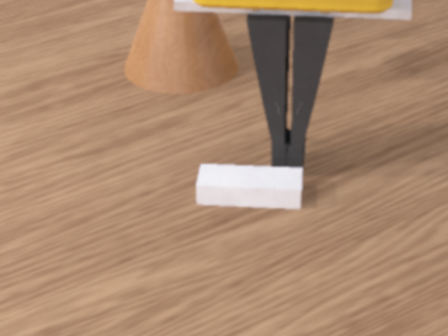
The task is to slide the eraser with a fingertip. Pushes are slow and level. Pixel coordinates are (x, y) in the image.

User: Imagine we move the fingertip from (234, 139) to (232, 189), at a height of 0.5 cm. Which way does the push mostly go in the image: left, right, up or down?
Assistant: down

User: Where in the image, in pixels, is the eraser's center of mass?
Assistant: (249, 186)

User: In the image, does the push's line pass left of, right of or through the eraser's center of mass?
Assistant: Left of it

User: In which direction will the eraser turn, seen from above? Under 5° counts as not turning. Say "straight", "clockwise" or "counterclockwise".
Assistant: counterclockwise
